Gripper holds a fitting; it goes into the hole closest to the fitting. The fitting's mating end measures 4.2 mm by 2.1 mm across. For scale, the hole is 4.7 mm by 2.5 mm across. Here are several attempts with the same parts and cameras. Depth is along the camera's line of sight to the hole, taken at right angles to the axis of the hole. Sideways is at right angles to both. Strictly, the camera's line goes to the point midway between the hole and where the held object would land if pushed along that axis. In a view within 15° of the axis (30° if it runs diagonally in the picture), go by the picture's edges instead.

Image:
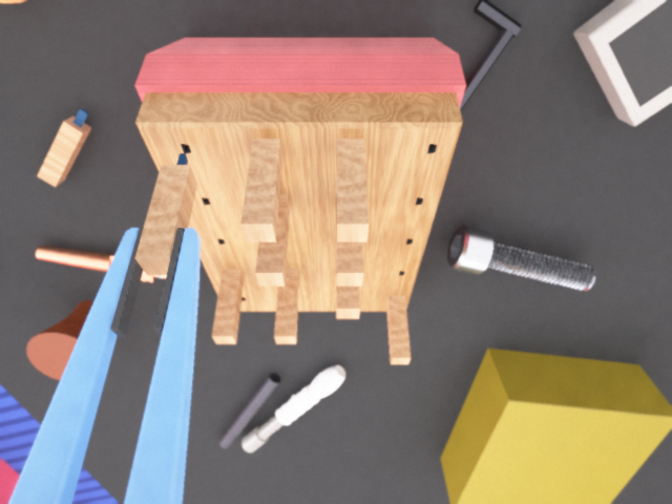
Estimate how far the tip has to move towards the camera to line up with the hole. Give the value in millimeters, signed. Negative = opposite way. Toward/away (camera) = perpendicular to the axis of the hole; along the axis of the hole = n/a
0.0

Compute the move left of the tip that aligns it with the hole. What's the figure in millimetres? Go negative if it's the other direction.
0.0

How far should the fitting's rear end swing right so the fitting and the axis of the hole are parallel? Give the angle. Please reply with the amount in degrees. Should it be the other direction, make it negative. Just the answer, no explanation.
0
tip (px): (184, 156)
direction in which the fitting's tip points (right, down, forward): [0.00, -0.84, 0.54]

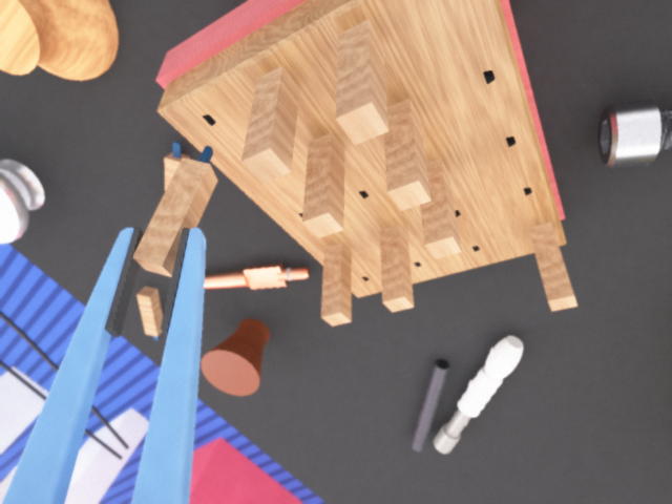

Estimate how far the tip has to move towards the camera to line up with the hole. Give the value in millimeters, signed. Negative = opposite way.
3.8

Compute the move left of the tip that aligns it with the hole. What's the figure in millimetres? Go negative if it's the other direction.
2.5

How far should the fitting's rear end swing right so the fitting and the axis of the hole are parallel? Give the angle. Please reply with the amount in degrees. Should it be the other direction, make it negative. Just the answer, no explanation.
9

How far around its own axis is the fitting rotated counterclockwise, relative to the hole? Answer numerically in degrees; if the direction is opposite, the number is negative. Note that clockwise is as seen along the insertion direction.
-30
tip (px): (210, 148)
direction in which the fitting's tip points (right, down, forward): [0.28, -0.88, 0.38]

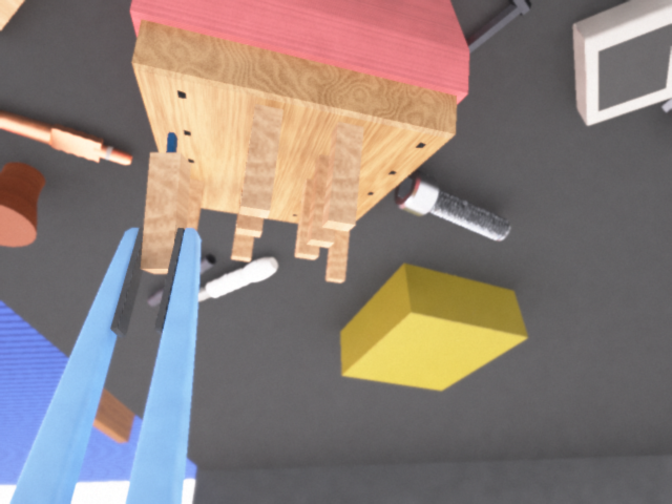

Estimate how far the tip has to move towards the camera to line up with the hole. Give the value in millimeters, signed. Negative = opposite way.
-1.8

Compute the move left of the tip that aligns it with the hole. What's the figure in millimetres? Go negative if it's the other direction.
-0.4

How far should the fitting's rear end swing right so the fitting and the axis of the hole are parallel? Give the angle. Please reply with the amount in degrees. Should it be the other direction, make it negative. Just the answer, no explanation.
-5
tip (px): (173, 134)
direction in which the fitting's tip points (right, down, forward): [0.00, -0.98, 0.19]

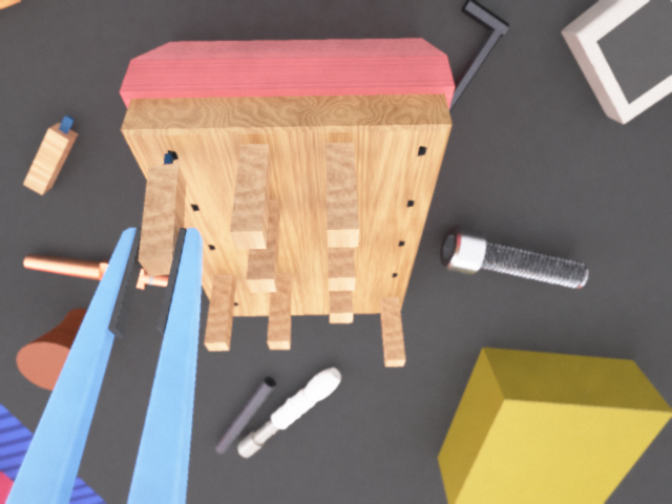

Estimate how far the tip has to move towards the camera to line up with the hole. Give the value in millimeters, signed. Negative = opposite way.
0.6

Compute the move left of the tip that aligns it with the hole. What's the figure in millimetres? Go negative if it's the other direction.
-1.2

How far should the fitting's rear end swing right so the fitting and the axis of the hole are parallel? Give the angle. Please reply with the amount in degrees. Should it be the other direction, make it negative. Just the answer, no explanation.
-6
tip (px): (169, 156)
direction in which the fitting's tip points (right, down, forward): [-0.13, -0.84, 0.52]

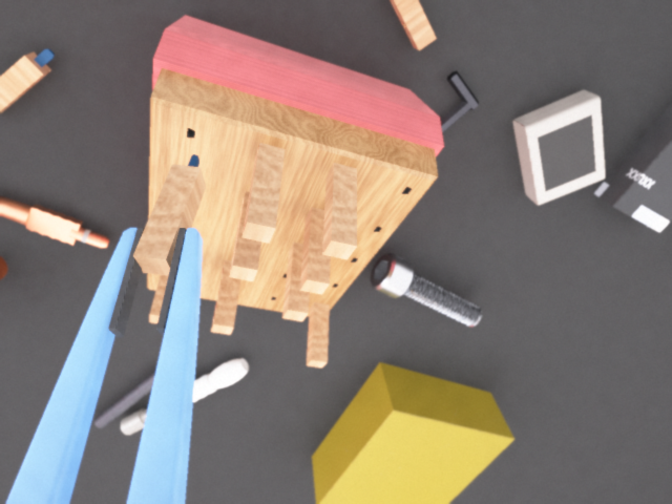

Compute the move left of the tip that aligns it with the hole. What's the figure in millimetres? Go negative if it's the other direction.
3.8

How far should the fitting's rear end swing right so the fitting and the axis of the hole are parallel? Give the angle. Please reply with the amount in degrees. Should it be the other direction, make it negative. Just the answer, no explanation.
5
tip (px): (196, 157)
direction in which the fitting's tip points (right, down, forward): [0.11, -0.83, 0.55]

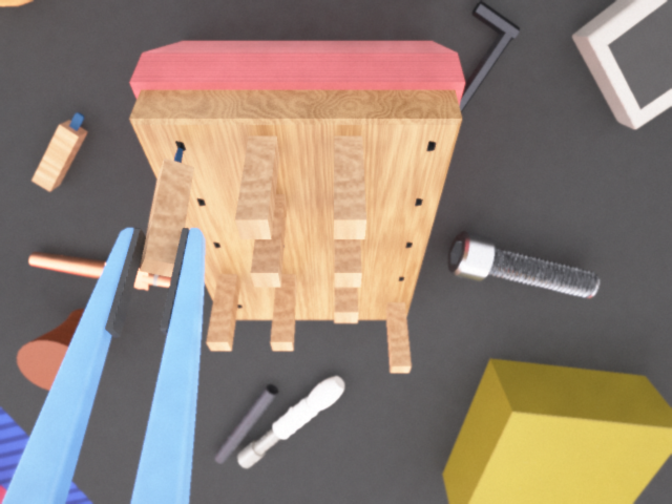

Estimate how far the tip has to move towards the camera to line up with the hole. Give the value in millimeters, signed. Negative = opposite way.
0.0

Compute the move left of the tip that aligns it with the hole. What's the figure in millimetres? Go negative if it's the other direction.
0.0

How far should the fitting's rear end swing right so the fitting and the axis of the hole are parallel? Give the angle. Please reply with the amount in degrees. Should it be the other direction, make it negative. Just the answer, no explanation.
-4
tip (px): (179, 150)
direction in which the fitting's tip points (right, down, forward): [-0.02, -0.88, 0.47]

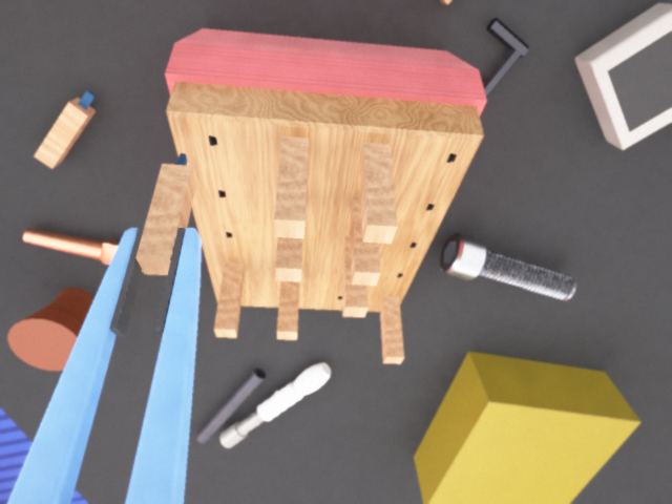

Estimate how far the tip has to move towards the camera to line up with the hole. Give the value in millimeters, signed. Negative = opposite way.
4.5

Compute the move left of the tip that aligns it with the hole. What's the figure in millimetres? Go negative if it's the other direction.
-8.1

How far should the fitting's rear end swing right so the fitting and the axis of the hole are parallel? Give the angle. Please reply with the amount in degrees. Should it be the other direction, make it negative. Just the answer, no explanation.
0
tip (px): (184, 156)
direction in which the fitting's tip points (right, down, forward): [0.00, -0.84, 0.54]

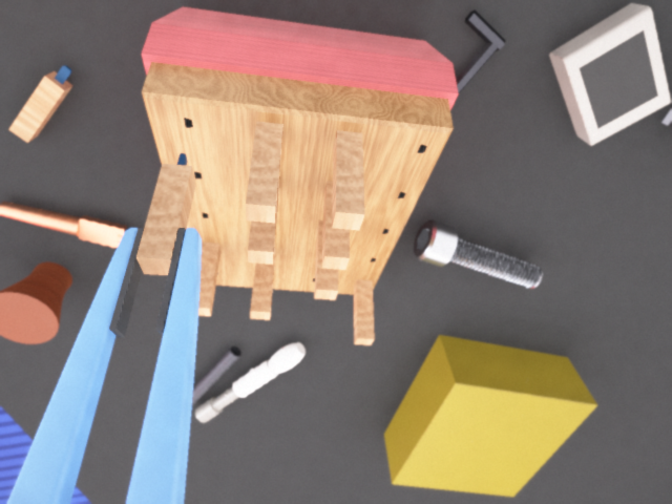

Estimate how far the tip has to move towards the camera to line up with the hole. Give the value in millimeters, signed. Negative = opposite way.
2.0

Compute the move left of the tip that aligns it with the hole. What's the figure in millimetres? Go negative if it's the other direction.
1.0

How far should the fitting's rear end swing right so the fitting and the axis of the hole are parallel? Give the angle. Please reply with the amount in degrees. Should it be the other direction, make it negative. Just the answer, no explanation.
0
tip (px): (184, 156)
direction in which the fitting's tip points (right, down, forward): [0.00, -0.84, 0.54]
